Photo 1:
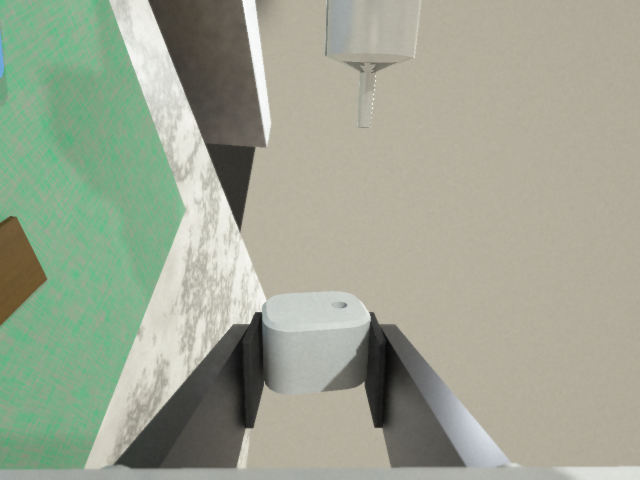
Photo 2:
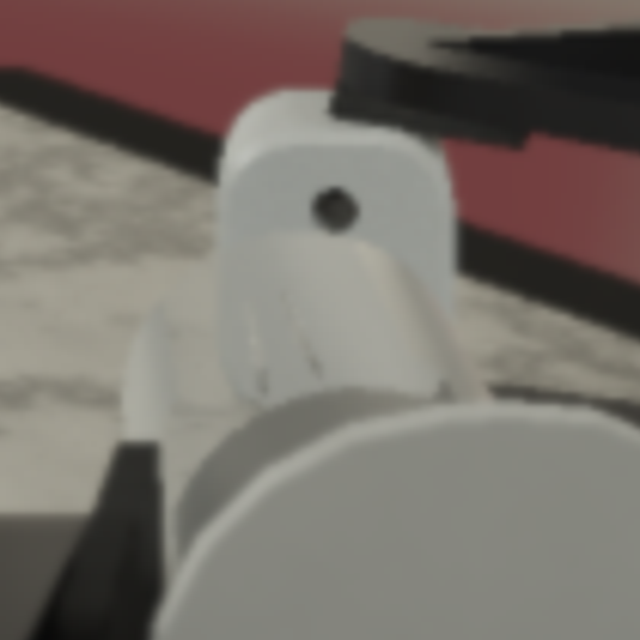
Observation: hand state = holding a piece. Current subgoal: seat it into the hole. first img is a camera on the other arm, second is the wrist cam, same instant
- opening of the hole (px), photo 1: [339, 304]
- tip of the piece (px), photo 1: [363, 127]
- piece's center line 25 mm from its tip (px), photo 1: [372, 14]
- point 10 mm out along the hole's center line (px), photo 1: [340, 270]
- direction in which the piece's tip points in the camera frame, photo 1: [-0.03, 0.93, 0.37]
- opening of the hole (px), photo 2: [334, 211]
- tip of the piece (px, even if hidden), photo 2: [269, 311]
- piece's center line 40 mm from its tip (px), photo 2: [347, 559]
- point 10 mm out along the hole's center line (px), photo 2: [334, 241]
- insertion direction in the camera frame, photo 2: [-0.06, -0.20, 0.98]
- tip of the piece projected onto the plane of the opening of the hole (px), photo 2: [284, 149]
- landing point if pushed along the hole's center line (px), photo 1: [355, 297]

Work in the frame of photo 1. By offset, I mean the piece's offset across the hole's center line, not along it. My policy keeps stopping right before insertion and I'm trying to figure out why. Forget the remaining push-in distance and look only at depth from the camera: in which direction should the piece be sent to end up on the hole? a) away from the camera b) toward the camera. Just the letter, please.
b

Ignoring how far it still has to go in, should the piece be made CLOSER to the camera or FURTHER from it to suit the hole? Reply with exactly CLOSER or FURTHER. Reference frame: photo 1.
CLOSER

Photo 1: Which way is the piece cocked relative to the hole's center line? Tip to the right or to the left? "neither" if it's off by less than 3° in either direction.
neither

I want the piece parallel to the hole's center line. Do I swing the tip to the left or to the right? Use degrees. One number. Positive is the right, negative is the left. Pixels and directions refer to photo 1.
1

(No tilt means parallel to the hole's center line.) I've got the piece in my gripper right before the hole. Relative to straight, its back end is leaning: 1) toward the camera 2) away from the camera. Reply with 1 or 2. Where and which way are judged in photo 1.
1

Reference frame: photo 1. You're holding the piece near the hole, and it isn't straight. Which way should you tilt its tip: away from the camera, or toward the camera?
toward

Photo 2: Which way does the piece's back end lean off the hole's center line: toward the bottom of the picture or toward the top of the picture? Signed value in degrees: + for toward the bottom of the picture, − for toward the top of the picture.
1

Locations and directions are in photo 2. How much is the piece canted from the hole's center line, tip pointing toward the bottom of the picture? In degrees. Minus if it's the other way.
-1
